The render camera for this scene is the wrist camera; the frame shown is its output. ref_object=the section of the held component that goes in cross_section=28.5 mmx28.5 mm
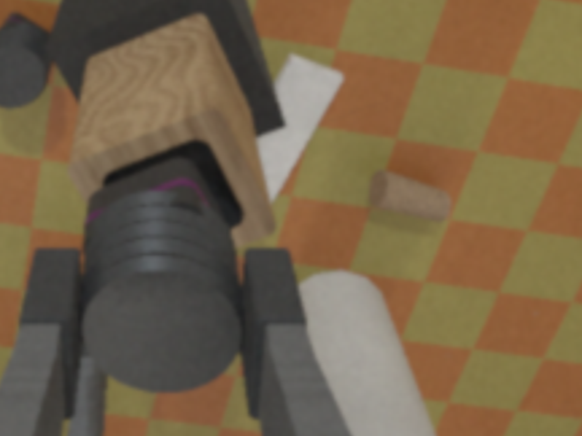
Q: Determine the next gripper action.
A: Move the held component 3.6 mm right and 1.3 mm closer to the camera. Then slide it straight in.

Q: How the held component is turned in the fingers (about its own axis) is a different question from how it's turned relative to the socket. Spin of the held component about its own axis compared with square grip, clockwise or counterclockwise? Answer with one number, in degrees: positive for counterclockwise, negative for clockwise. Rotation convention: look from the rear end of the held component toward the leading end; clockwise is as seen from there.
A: 26

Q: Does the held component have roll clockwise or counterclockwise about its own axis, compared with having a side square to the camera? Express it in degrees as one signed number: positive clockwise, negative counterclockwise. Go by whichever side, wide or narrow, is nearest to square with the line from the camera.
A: -25
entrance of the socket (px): [174, 199]
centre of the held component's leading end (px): [160, 214]
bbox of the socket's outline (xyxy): [95, 133, 249, 260]
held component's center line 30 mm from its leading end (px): [161, 314]
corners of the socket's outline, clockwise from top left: [95, 176], [205, 133], [249, 222], [145, 260]
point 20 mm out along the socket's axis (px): [176, 258]
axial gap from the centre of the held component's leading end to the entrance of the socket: 3.6 mm
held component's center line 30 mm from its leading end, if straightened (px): [161, 313]
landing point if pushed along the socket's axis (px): [160, 204]
